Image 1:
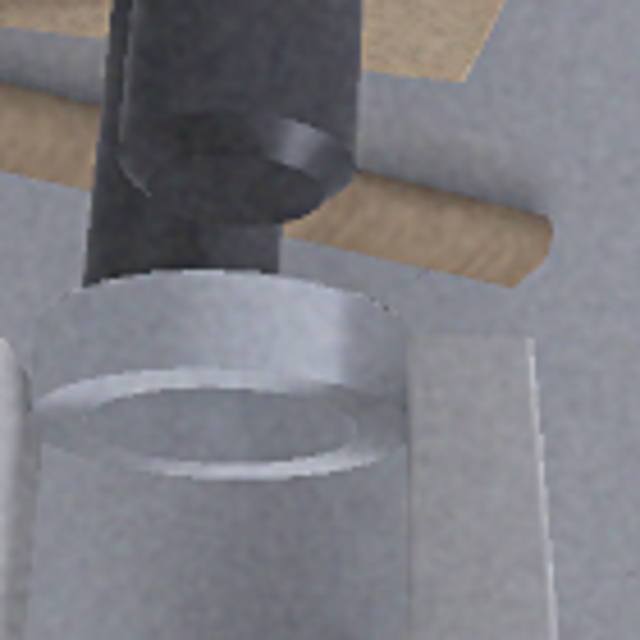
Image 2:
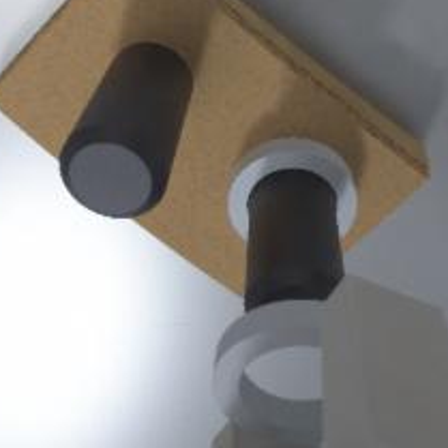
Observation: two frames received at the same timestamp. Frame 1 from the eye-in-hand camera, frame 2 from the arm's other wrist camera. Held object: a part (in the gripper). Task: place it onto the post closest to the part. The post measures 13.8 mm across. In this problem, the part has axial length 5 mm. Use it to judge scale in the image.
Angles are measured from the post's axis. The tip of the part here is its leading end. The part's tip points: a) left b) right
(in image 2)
b

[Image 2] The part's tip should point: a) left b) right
a

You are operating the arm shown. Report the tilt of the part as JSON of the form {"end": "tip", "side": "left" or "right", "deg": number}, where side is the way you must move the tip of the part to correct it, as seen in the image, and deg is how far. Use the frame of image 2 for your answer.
{"end": "tip", "side": "left", "deg": 2.0}
